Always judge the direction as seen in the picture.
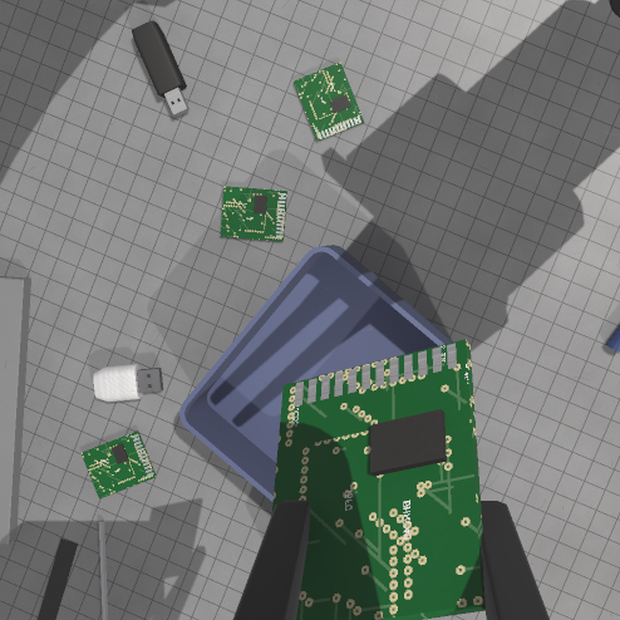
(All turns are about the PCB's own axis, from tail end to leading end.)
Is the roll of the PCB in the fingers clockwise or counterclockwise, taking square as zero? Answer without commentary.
Counterclockwise
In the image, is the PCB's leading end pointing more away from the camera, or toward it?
Away
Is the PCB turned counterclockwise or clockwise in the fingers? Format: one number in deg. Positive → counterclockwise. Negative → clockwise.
25
